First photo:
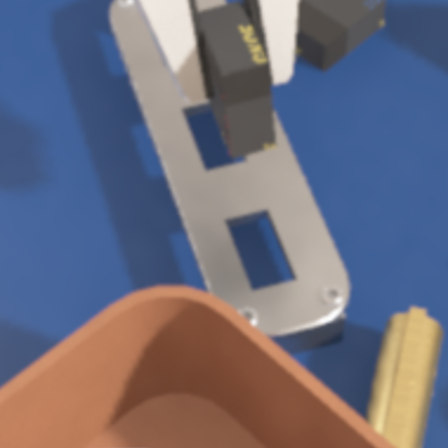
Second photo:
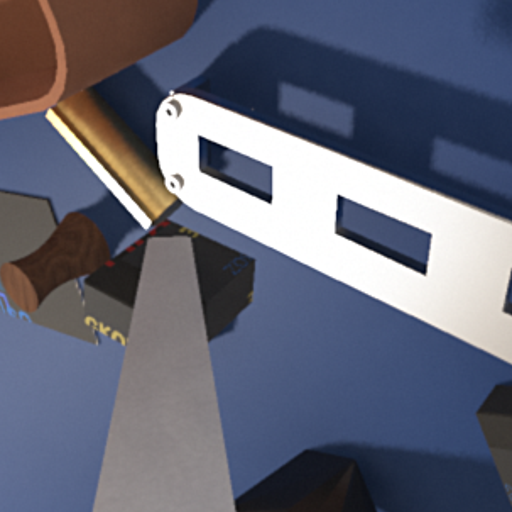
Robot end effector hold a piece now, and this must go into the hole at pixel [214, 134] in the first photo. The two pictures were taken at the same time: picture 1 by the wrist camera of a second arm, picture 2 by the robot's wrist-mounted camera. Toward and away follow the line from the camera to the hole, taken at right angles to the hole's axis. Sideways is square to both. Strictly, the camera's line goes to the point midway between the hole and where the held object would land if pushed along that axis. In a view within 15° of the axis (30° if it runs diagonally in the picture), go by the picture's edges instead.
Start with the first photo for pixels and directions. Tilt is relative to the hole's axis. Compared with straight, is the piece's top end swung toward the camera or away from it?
The top end is swung away from the camera.
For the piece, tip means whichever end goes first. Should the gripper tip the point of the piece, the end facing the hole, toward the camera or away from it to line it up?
Away from it
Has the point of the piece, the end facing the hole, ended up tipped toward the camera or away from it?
Toward the camera
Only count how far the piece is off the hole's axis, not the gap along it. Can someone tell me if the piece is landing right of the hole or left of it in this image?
It's landing right of it.
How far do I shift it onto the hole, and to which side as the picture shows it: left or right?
6 mm to the left
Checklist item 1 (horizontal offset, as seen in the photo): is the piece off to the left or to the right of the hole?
Right
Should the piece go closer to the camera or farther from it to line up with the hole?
Farther
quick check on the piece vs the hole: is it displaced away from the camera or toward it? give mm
toward the camera, 20 mm
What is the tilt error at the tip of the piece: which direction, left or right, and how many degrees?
Right, 5°
